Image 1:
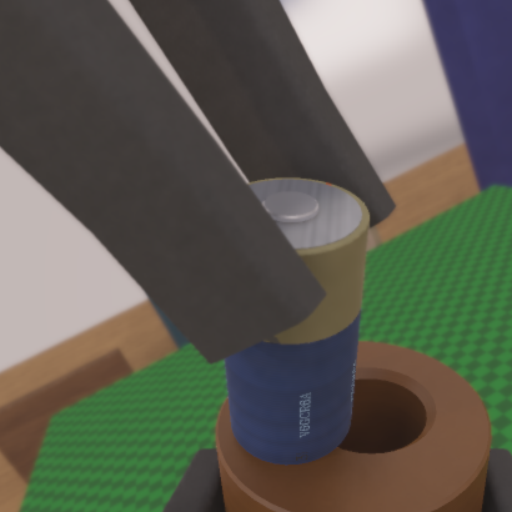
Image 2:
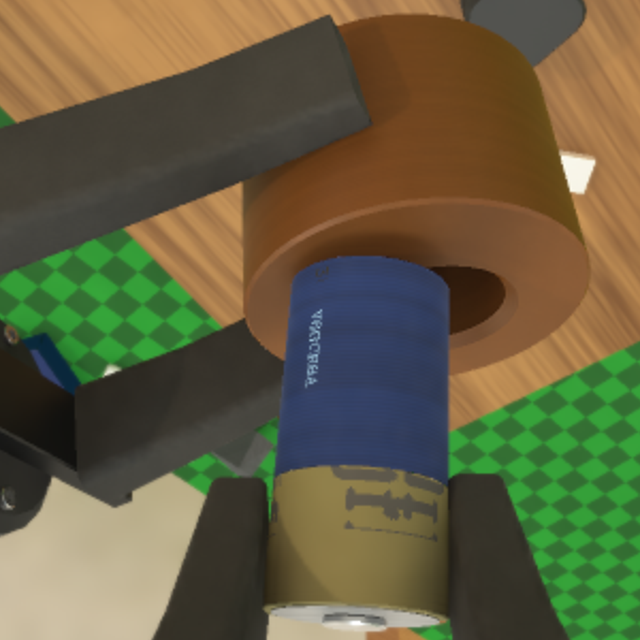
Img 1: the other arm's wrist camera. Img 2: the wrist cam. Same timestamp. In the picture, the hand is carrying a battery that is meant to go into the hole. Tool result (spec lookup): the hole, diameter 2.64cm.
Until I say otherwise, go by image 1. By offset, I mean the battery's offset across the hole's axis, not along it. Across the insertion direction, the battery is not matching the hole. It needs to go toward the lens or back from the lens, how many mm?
Back from the lens, 5.4 mm.
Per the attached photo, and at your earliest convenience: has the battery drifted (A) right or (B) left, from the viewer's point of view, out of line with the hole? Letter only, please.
B
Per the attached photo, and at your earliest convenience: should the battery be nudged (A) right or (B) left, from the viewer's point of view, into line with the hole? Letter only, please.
A
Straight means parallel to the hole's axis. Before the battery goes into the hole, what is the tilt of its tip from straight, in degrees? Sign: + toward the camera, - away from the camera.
-10°
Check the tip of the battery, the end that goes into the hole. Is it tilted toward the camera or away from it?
Away from it
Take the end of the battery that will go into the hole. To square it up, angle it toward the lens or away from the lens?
Toward the lens
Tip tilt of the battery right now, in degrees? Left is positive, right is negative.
+3°
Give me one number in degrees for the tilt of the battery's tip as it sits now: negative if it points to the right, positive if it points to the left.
+3°
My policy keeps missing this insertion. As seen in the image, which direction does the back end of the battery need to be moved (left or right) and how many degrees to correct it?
Left, 3 degrees
